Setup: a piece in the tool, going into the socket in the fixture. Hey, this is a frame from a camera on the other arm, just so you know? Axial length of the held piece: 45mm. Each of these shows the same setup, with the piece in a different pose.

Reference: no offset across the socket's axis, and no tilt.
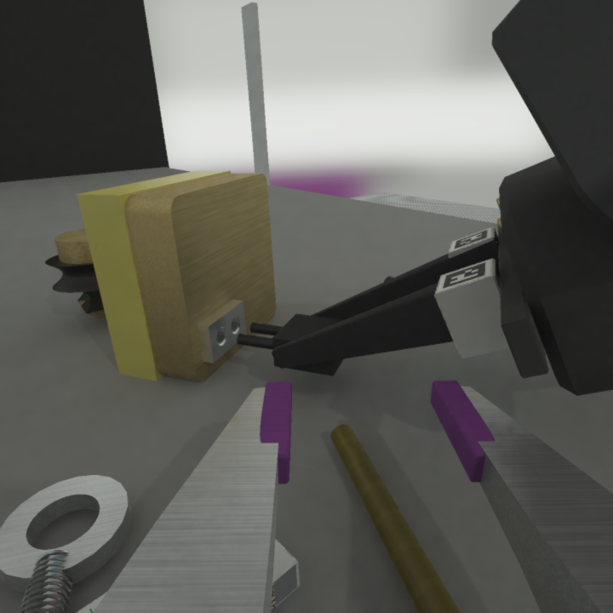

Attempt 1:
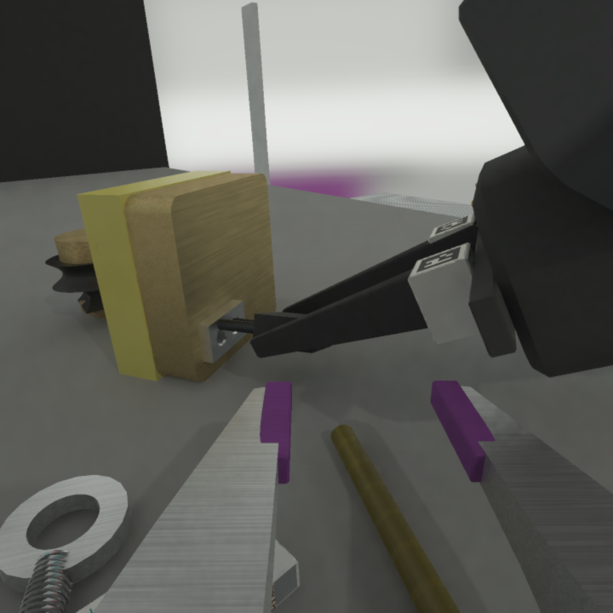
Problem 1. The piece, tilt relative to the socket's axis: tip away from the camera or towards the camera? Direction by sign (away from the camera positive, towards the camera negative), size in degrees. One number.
0

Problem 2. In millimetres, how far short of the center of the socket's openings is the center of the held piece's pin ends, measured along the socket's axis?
1.4 mm

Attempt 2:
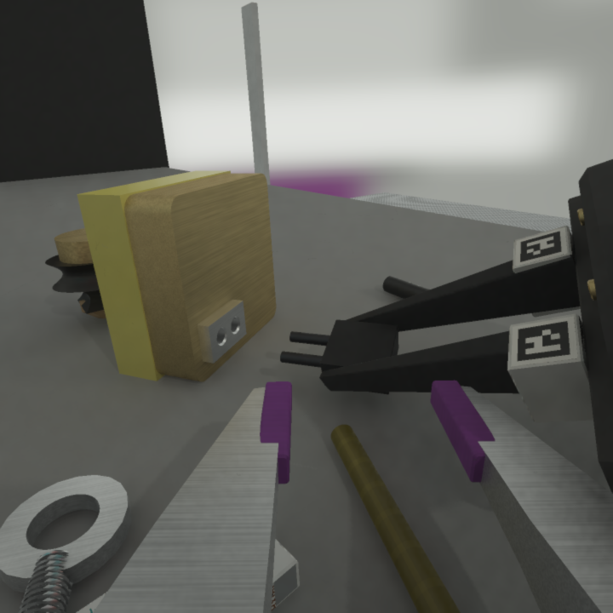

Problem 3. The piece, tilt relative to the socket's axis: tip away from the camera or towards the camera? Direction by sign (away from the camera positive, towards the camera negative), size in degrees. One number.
-1

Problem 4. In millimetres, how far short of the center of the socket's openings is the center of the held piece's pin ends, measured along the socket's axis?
30.1 mm

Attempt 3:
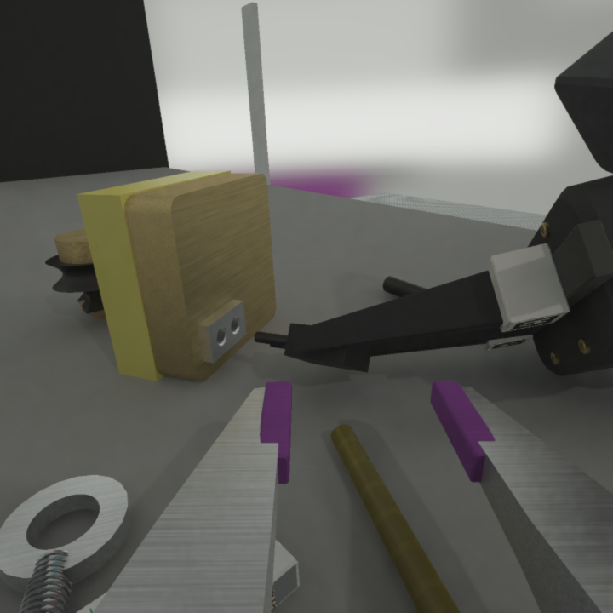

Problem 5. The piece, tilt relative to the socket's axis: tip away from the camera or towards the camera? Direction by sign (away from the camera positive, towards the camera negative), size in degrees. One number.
10

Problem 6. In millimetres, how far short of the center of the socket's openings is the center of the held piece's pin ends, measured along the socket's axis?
18.1 mm

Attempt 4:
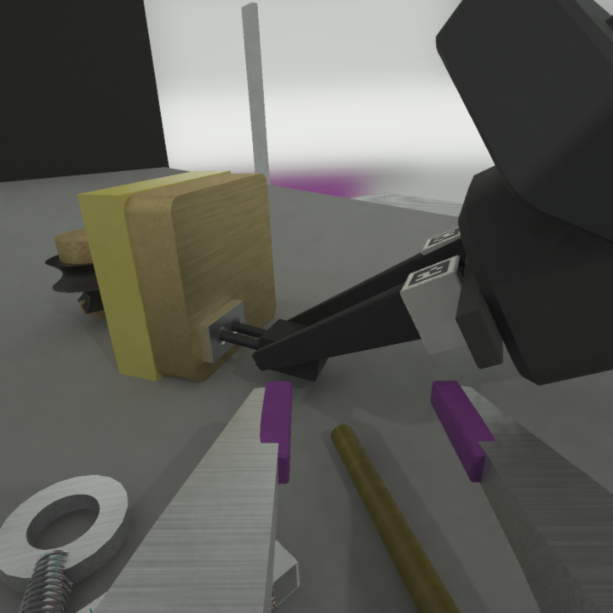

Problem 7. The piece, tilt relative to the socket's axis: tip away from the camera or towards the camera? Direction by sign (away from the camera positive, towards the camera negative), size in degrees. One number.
-9

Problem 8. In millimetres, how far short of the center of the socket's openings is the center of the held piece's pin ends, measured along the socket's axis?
1.3 mm

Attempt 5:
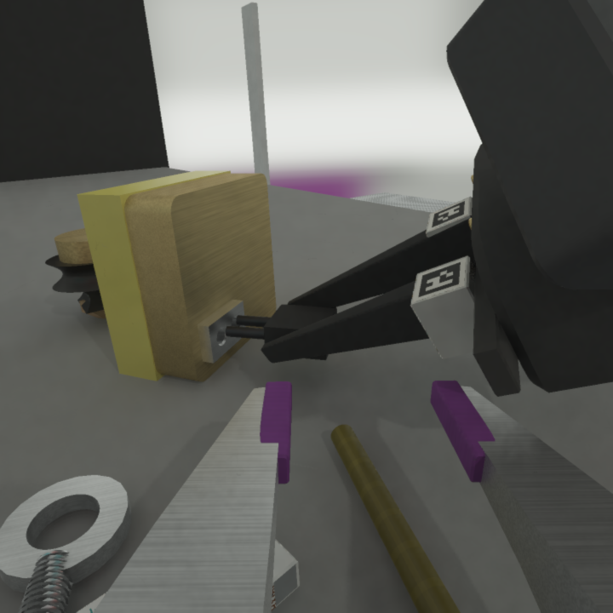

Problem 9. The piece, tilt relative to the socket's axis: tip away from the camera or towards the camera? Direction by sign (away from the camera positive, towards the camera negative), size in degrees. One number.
-6

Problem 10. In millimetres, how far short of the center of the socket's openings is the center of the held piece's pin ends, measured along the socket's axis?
2.8 mm

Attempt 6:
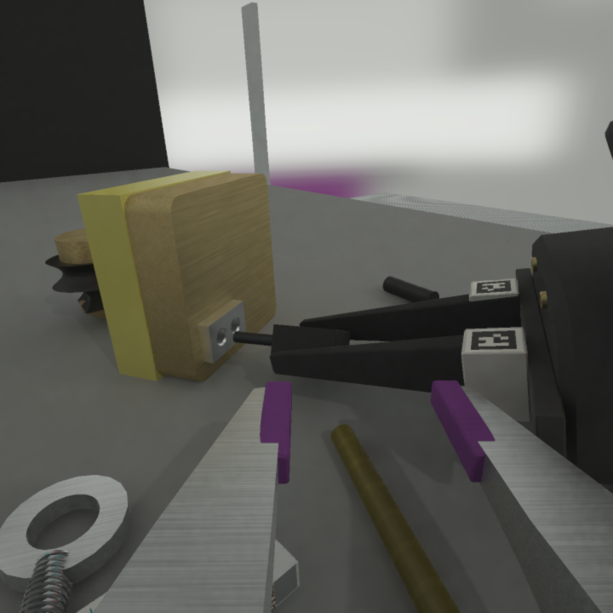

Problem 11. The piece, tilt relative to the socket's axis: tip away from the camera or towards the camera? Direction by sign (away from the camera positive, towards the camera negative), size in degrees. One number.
-2

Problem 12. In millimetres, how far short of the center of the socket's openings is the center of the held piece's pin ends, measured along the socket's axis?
9.8 mm

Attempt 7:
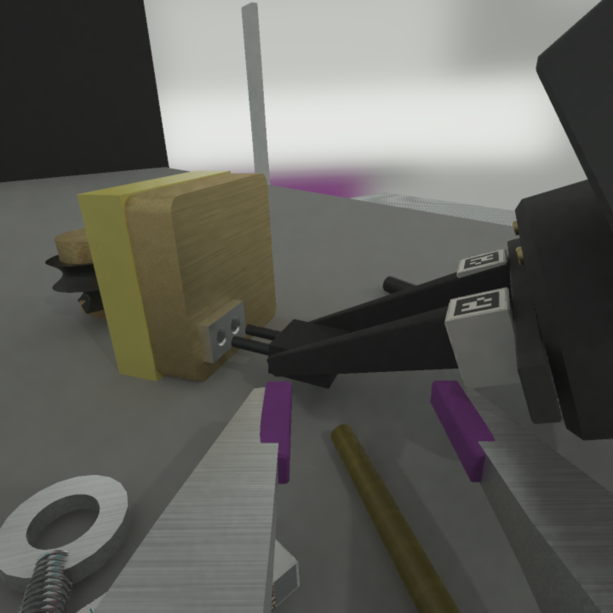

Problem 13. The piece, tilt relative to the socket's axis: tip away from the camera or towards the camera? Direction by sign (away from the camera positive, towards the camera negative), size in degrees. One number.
-2

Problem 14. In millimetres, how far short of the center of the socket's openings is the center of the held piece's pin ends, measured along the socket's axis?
9.8 mm
